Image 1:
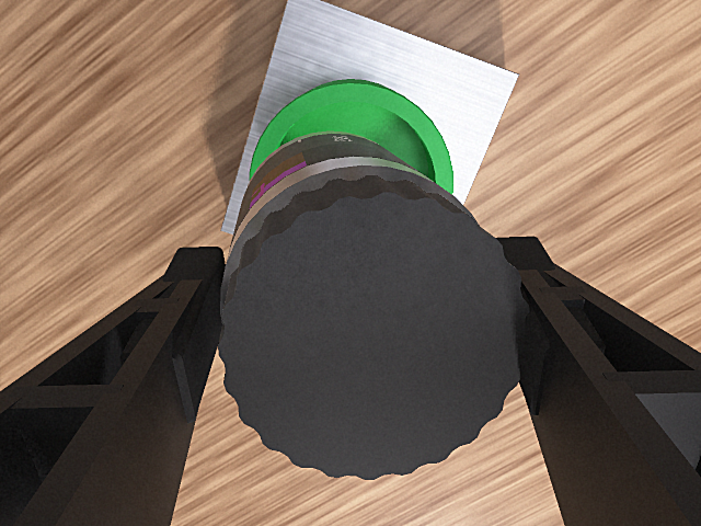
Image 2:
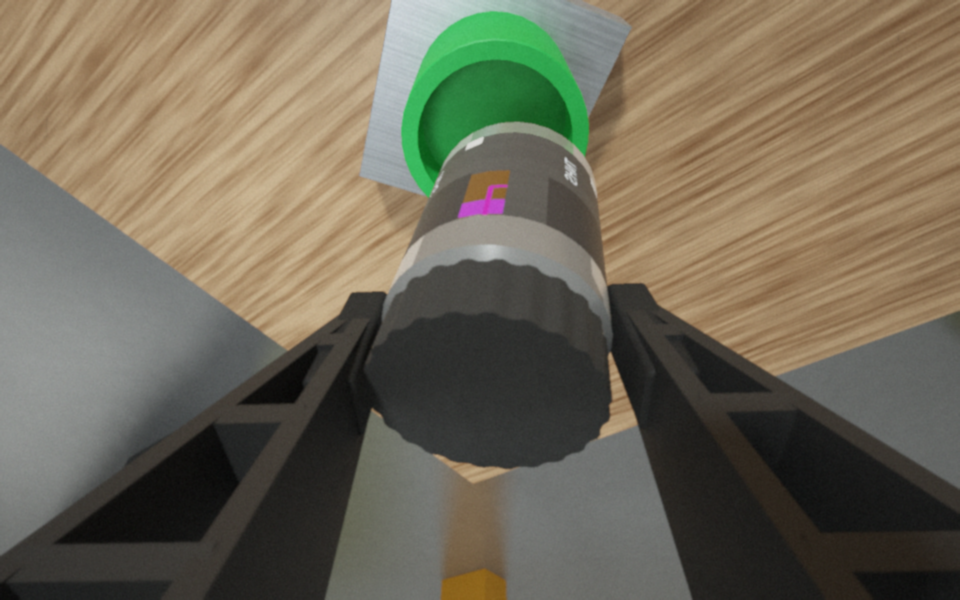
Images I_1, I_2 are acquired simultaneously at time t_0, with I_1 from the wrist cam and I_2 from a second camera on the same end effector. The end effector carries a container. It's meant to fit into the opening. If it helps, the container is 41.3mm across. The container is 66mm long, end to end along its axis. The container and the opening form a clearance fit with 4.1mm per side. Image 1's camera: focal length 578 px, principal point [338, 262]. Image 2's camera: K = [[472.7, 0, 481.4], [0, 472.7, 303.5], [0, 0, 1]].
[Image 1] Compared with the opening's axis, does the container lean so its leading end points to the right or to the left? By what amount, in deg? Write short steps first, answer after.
Leading end at [330, 220]
50 mm back along its center line: [359, 299]
If it were straight, that would be at [319, 303]
The difference has a component of 40.9 px to the right
At about 6.61 px/mm, that's 40.9 / 6.61 = 6.2 mm
Its back end leans asin(6.2 / 50) = 7° that way, so its leading end points to the left
Final answer: Left, 7°
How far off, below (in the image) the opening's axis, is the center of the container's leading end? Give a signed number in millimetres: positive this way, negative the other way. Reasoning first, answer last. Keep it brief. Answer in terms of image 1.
Leading end at [330, 220], opening at [350, 189]
Gap along the axis ≈ 36.1 mm
Pushed straight in, it lands at [334, 189]
Its miss has a component of 0.1 px toward the bottom of the picture
Scale that way ≈ 3.38 px/mm
Offset = 0.1 / 3.38 = 0.0 mm
Final answer: 0.0
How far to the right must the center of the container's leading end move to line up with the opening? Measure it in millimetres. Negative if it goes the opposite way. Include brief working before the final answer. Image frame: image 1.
Leading end at [330, 220], opening at [350, 189]
Gap along the axis ≈ 36.1 mm
Pushed straight in, it lands at [334, 189]
Its miss has a component of 16.7 px to the left
Scale that way ≈ 3.42 px/mm
Offset = 16.7 / 3.42 = 4.9 mm
Final answer: 4.9
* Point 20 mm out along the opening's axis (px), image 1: [350, 204]
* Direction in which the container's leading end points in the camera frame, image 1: [-0.10, -0.31, 0.95]
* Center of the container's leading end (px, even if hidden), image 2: [515, 198]
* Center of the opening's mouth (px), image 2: [494, 143]
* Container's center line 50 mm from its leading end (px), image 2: [495, 331]
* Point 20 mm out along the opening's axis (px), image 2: [495, 171]
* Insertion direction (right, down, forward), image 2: [0.00, -0.65, 0.76]
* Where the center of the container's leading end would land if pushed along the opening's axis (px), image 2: [510, 143]
